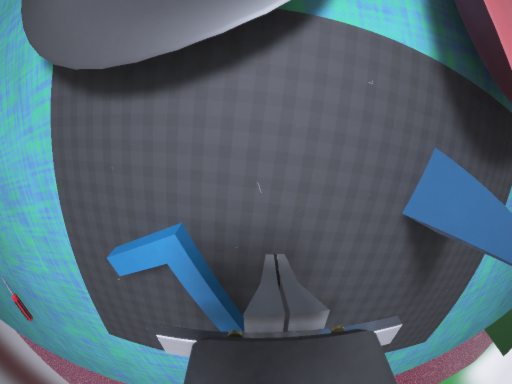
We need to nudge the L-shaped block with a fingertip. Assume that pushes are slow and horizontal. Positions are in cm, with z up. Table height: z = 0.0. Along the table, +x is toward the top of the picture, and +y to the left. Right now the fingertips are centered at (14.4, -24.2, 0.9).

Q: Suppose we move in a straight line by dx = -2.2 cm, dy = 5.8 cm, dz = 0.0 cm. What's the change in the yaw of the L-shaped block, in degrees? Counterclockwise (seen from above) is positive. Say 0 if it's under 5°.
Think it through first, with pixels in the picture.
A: The push goes from (274, 257) to (182, 282).
In the picture, it goes mostly left.
The center of mass is at (184, 280).
The push's line passes through the center of mass.
Pushing left, through the center of mass, slides it with almost no turn.
Answer: 0
